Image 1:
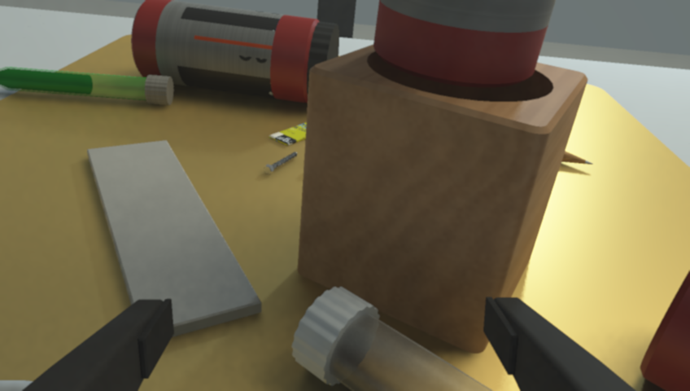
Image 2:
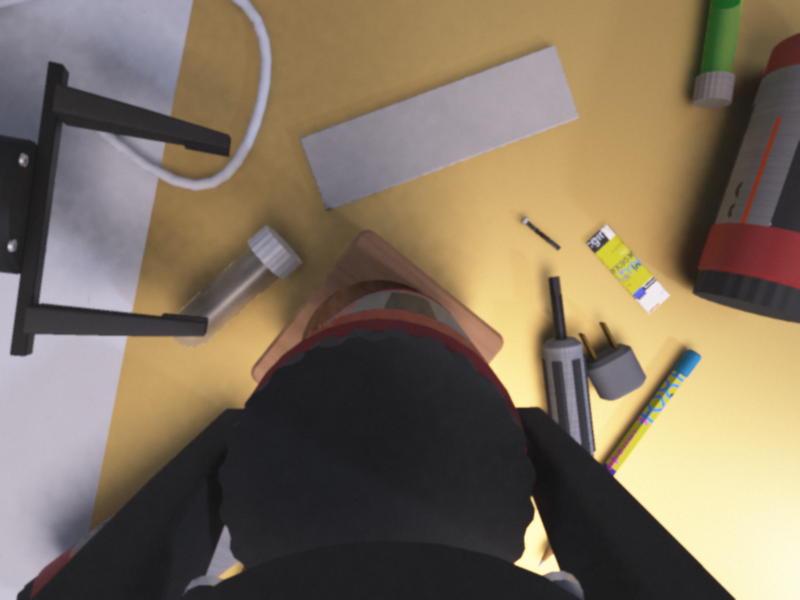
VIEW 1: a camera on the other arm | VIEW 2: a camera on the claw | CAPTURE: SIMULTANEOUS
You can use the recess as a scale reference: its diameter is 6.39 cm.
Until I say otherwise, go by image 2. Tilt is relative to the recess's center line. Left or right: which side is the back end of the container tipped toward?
Left
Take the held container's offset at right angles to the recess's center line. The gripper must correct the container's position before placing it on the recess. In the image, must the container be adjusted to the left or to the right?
To the left
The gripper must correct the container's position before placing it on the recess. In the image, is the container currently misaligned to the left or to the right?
To the right
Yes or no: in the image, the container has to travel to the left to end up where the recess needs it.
Yes
